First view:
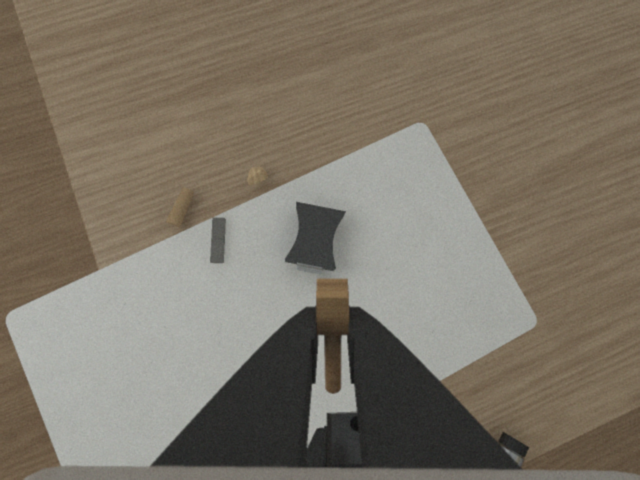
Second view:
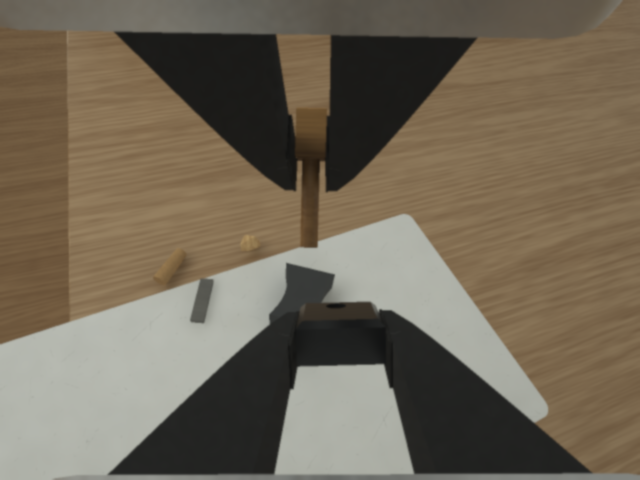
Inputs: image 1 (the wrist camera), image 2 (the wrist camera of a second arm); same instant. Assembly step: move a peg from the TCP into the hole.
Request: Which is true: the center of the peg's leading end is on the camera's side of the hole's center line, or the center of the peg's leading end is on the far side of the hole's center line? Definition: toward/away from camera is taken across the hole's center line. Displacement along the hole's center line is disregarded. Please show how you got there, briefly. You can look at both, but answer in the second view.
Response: The second view: leading end at (308, 247), hole at (336, 305)
The first view: leading end at (333, 387), hole at (358, 423)
Let g be the gap along the axis, d the offset away from the second view's camera, and s the offset to the right in the second view
s ≈ -10.1 mm
In the second view it looks 23.5 mm out along the axis: 0.96 g + 0.27 d + 0.01 s = 23.5
In the first view it looks 14.5 mm out along the axis: 0.55 g + 0.83 d + 0.03 s = 14.5
Solving: g = 24.1 mm, d = 1.9 mm
Answer: far side

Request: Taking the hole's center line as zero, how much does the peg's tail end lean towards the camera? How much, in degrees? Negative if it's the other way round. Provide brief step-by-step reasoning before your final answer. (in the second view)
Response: If it were straight, the peg would be seen about 83° from end-on
It's seen about 85° from end-on
Its tail end leans 85 - 83 = 2° away from the camera, so its leading end points towards the camera
Answer: -2

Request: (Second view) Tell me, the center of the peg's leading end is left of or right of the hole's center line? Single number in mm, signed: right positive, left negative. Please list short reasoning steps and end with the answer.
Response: Leading end at (308, 247), hole at (336, 305)
Gap along the axis ≈ 23.9 mm
Pushed straight in, it lands at (311, 305)
Its miss has a component of 24.9 px left
Scale that way ≈ 2.47 px/mm
Offset = 24.9 / 2.47 = 10.1 mm
Answer: -10.1

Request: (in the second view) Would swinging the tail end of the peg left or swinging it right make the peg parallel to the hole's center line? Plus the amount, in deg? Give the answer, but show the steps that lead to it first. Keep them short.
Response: Leading end at (308, 247)
50 mm back along its center line: (312, 120)
If it were straight, that would be at (304, 119)
The difference has a component of 7.8 px right
At about 2.56 px/mm, that's 7.8 / 2.56 = 3.0 mm
Its tail end leans asin(3.0 / 50) = 3° that way, so its leading end points left
Answer: 3° left
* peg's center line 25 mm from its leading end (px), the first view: (332, 344)
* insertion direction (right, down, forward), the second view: [0.03, 0.99, 0.10]
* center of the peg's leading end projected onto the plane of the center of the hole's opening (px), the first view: (336, 420)

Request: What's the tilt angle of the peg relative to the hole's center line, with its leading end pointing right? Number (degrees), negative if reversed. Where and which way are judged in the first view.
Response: -4

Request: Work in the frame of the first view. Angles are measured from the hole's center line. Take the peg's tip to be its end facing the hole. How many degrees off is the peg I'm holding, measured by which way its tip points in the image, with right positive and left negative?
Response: -4°
